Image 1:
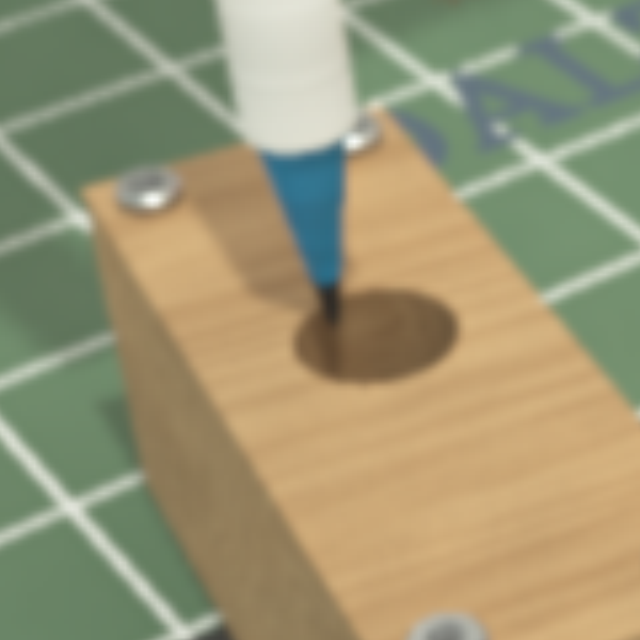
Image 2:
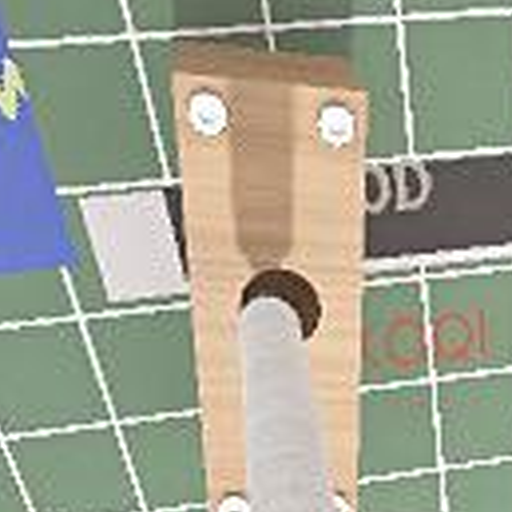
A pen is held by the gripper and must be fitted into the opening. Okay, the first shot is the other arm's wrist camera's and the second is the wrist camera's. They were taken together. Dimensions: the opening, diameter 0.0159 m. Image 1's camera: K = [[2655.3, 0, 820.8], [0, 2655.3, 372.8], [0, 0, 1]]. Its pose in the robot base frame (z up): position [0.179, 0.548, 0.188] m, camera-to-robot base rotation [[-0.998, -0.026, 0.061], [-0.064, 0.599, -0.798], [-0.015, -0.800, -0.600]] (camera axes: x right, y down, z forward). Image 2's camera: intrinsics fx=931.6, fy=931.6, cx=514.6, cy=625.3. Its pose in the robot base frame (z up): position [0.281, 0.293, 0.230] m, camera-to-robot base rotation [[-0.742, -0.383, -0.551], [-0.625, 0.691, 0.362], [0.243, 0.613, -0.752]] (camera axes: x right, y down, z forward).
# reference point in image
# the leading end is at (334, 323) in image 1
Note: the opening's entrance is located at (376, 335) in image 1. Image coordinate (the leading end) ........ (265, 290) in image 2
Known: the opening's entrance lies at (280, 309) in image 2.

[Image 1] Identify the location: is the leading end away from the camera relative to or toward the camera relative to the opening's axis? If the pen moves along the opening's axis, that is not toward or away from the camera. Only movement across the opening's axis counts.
Away
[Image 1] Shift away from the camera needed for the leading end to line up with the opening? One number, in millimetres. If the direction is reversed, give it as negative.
-2.6
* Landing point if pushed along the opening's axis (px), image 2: (265, 290)
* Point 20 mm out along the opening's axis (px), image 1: (351, 157)
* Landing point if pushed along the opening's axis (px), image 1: (334, 325)
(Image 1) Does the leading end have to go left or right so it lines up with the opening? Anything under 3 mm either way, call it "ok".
Right
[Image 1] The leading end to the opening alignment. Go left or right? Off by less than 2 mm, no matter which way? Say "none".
Right
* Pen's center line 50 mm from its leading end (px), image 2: (277, 385)
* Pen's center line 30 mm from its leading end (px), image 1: (286, 45)
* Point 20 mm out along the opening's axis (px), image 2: (286, 348)
